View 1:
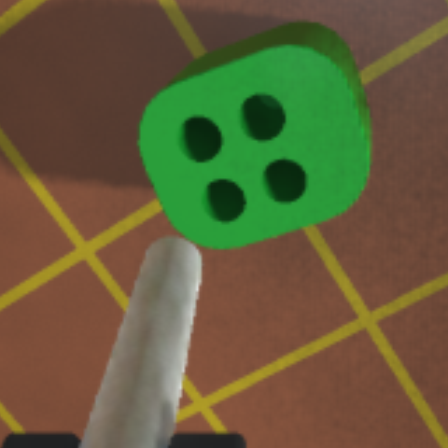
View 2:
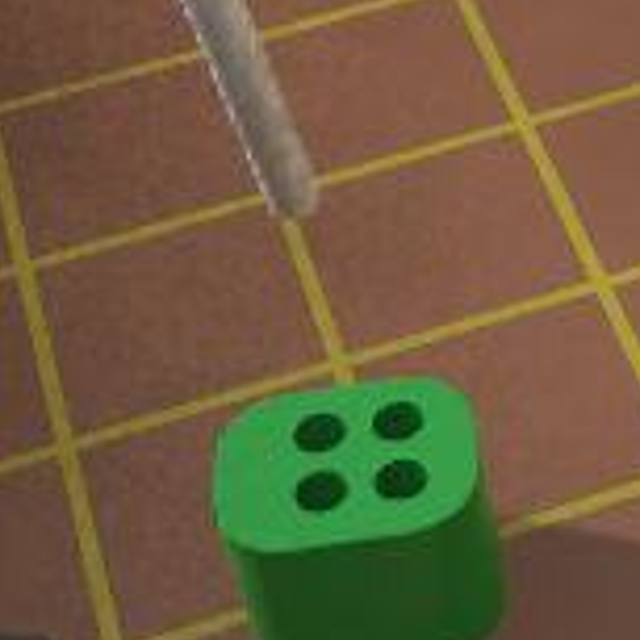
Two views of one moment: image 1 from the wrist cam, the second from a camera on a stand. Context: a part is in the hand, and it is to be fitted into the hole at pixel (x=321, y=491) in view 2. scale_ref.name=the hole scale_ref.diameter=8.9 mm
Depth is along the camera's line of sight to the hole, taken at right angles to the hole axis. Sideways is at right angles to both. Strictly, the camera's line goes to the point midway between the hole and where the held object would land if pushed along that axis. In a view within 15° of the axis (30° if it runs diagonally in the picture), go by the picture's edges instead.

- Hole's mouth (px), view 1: (261, 117)
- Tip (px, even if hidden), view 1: (173, 261)
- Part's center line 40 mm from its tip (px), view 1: (133, 418)
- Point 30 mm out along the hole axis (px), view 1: (240, 161)
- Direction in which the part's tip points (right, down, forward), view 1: [0.00, -0.48, 0.88]
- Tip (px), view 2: (297, 205)
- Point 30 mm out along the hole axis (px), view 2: (284, 361)
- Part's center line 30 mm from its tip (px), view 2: (231, 44)
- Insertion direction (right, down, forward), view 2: [0.07, 0.70, 0.71]
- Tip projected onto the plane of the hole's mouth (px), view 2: (366, 465)
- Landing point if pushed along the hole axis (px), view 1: (234, 150)
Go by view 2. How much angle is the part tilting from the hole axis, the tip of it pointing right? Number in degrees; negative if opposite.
5.8
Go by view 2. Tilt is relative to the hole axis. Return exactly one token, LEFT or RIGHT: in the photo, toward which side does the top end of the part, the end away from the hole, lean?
LEFT
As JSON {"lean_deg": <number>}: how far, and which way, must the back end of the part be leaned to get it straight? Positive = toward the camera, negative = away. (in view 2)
{"lean_deg": 2.7}
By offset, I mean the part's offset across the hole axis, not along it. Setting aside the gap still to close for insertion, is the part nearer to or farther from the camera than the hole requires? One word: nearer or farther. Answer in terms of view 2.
farther
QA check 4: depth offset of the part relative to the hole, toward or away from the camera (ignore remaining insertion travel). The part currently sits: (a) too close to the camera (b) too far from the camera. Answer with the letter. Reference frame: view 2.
b
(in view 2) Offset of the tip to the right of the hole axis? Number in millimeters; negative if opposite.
7.9
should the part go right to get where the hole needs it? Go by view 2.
no
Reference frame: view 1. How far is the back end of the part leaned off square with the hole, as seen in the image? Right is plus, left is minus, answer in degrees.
5.4°
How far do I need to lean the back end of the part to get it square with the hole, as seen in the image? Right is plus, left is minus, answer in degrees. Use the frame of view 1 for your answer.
-5.4°
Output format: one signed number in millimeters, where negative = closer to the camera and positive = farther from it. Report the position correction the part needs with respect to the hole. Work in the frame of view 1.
-8.2
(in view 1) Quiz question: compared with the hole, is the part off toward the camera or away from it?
Away from it
